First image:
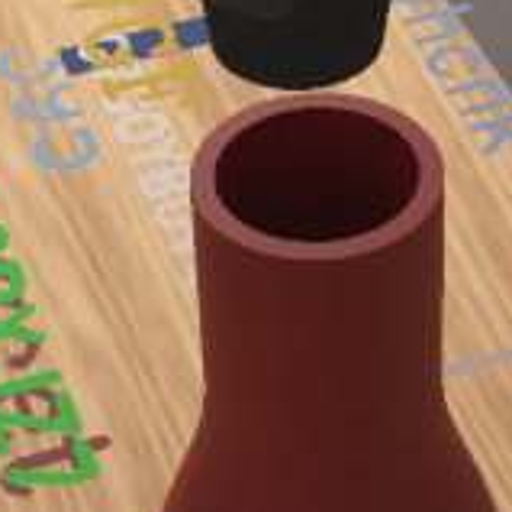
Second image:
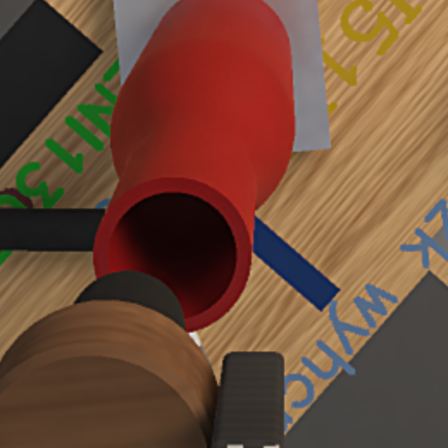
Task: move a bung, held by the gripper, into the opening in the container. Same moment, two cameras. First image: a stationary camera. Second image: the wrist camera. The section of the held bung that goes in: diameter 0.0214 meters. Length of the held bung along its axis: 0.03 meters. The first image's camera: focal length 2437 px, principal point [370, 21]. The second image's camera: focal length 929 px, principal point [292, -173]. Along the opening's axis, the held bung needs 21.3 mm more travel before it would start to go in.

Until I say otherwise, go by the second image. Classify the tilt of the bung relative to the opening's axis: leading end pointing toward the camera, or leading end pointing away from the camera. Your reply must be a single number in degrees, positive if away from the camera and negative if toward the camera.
0
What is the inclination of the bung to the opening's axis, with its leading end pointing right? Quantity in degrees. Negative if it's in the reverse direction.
-1
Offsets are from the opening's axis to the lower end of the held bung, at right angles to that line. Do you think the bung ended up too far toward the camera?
No
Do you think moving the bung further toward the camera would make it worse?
No
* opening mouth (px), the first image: [316, 172]
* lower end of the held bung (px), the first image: [297, 37]
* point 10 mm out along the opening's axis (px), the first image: [314, 98]
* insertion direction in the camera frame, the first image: [0.01, 0.80, 0.60]
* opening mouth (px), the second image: [172, 256]
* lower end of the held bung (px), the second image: [126, 328]
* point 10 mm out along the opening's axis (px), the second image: [165, 285]
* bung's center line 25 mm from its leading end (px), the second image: [96, 443]
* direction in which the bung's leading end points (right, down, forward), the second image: [-0.04, -0.02, 1.00]
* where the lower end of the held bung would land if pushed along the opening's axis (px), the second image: [146, 260]
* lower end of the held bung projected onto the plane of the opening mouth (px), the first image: [303, 199]
